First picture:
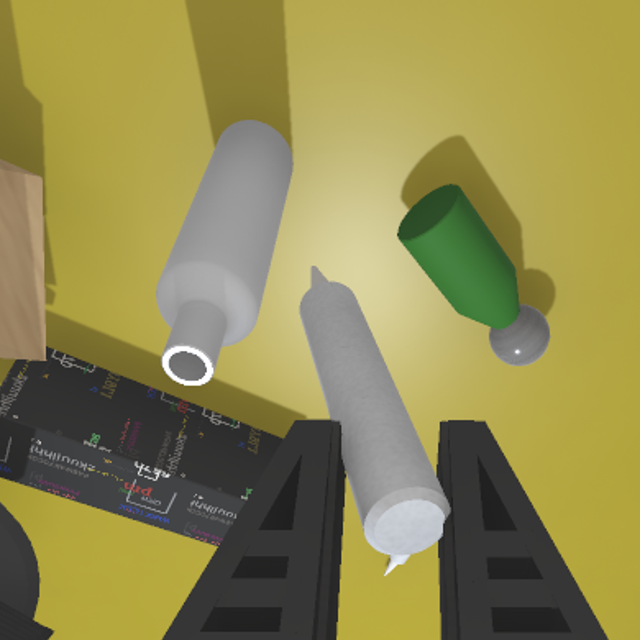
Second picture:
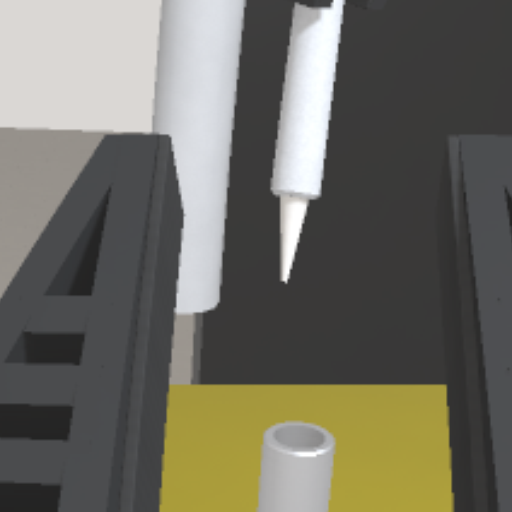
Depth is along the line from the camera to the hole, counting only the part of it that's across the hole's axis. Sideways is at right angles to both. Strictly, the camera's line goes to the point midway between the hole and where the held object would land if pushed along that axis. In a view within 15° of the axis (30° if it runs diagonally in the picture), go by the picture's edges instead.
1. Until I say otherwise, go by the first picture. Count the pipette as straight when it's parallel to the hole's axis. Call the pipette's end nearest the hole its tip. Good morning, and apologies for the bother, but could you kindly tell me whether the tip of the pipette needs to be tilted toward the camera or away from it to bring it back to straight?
Toward
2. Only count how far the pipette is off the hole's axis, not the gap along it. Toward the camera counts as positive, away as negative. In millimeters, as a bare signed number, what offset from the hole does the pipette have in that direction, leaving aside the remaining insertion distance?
43
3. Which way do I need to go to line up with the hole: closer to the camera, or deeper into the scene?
Deeper into the scene.
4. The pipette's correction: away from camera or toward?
Away from the camera.
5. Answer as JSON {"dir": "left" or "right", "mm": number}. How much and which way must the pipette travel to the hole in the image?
{"dir": "left", "mm": 20}
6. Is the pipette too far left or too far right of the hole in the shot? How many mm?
Right, 20 mm
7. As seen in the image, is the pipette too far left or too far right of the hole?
Too far right
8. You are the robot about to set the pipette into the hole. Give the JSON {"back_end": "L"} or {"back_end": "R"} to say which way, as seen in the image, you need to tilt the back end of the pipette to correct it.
{"back_end": "L"}
